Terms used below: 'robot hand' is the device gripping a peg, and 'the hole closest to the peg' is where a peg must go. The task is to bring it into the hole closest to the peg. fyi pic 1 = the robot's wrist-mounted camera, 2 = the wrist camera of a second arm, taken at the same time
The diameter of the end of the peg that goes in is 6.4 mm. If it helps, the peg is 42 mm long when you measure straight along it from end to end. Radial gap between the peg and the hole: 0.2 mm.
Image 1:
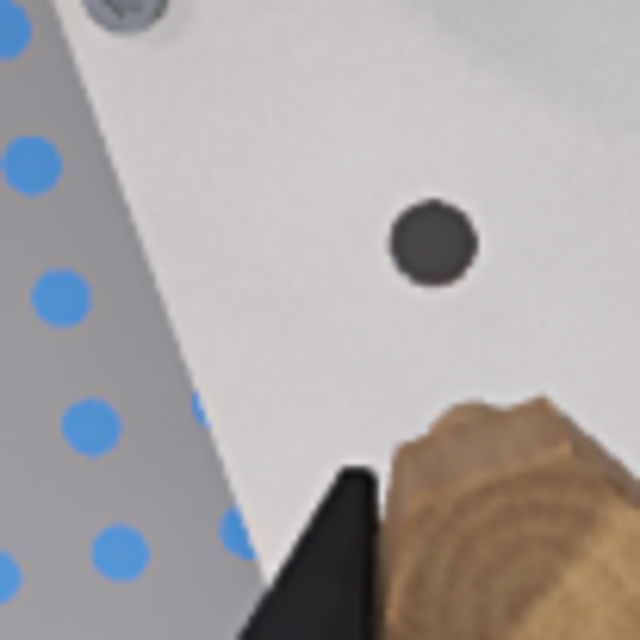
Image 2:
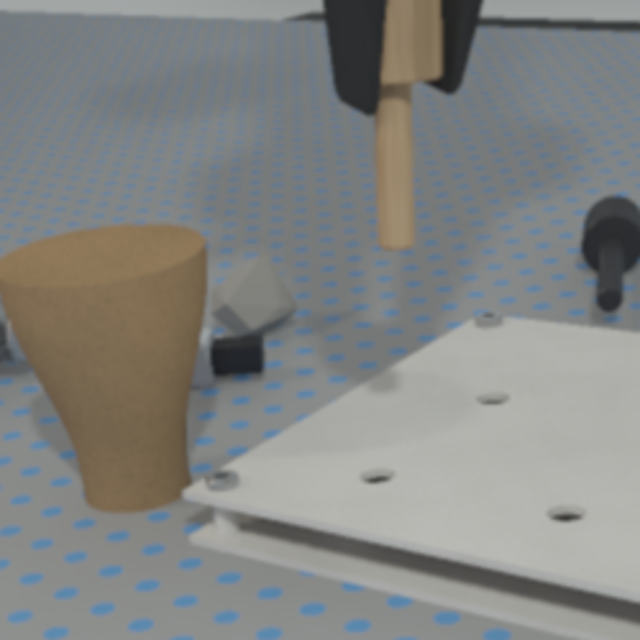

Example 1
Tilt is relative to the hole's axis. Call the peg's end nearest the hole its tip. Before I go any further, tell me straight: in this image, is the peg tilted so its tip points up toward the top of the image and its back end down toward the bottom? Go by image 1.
No
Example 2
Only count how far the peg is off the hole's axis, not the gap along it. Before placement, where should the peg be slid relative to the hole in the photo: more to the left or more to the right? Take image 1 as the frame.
It should be slid more to the left.
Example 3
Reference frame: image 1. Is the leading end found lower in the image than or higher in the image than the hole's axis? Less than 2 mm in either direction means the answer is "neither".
Lower
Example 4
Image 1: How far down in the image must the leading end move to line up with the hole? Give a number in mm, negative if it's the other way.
-6
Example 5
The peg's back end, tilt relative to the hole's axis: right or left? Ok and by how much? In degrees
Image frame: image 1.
5° right
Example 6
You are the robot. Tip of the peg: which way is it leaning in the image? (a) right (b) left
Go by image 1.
b
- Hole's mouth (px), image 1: (433, 244)
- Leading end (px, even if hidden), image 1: (473, 449)
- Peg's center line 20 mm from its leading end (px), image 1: (500, 515)
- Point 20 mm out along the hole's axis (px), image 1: (424, 291)
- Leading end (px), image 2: (396, 248)
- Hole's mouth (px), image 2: (377, 476)
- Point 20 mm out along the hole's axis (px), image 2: (369, 374)
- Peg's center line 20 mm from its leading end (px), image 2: (393, 126)
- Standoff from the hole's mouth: 43 mm
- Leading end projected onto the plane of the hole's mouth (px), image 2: (411, 478)
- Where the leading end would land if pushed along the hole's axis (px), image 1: (482, 318)
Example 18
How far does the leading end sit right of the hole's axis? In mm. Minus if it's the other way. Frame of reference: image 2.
6
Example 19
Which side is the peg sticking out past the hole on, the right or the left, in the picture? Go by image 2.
right
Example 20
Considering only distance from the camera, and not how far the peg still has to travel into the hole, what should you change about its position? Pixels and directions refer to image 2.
Move it farther from the camera
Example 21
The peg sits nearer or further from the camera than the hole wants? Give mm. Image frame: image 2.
Nearer, 2 mm.
